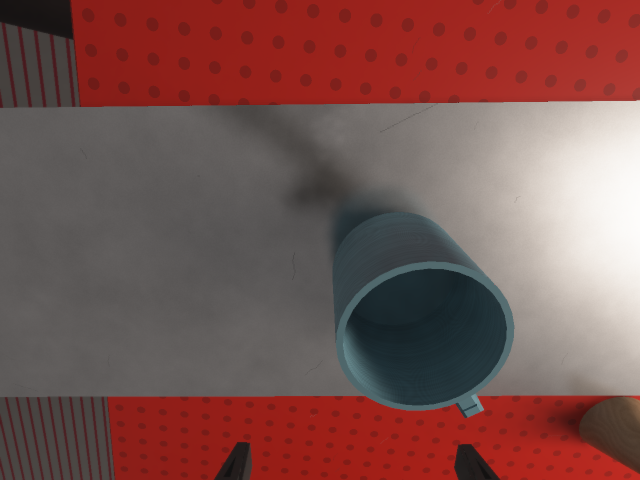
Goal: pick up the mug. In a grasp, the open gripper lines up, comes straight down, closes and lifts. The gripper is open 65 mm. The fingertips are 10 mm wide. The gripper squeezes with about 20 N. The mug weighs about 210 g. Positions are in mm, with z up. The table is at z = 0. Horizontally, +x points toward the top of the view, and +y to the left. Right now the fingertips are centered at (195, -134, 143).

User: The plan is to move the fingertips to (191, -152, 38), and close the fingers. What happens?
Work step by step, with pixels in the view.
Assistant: Open fingertips: (314, 300) and (426, 301)
Their height above the table: 38 mm
Way in: clear.
The fingers overlap it by 40 mm from their tips.
Width at the pads: 4 mm
Once gripped, the pads press on it head-on.
Weight: about 210 g
Center of mass: (409, 302), 44 mm horizontally from the middle of where it's gripped
The pads can hold that.
Answer: It's held firmly, and lifts cleanly.

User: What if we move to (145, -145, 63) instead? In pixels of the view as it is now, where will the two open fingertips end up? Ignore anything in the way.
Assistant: (302, 393) and (417, 394)

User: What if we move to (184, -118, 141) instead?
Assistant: (207, 474) and (401, 476)

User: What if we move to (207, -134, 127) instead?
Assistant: (257, 390) and (445, 391)

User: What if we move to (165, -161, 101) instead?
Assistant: (331, 422) and (475, 423)

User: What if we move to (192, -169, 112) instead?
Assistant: (354, 393) and (517, 394)

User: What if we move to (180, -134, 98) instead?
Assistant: (271, 390) and (417, 391)
